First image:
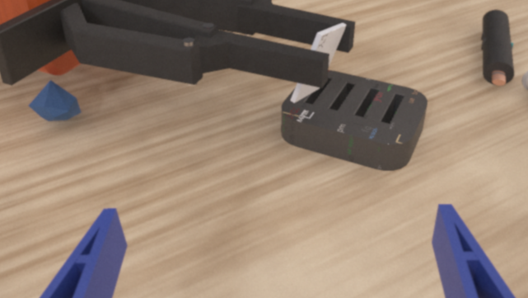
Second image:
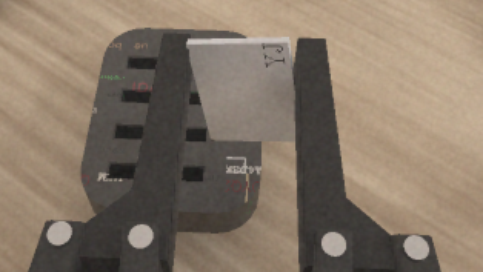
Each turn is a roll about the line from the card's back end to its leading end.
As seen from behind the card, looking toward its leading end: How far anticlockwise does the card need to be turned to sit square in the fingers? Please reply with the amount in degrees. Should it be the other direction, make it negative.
8.8
